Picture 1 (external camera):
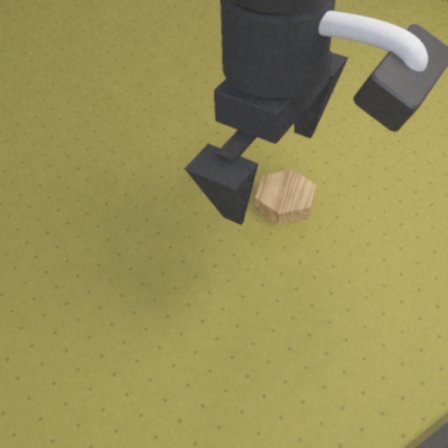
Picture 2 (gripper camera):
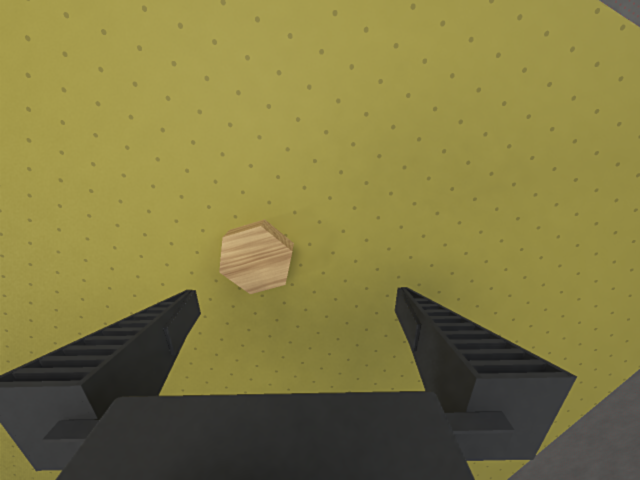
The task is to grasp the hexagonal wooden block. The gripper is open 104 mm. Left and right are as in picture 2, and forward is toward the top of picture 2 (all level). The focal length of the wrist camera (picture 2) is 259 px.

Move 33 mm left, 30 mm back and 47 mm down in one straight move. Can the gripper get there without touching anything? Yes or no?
Yes
